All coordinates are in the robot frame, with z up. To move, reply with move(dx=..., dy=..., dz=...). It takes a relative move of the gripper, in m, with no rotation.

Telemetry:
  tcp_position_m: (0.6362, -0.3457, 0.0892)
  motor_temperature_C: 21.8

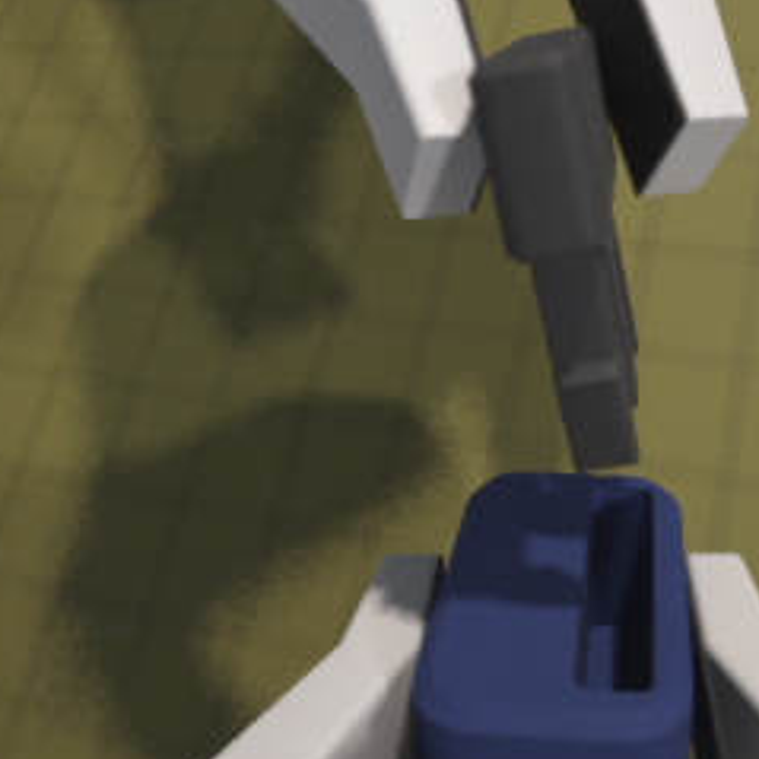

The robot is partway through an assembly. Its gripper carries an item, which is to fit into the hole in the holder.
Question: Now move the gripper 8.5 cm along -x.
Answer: move(dx=-0.0850, dy=0.0000, dz=0.0000)
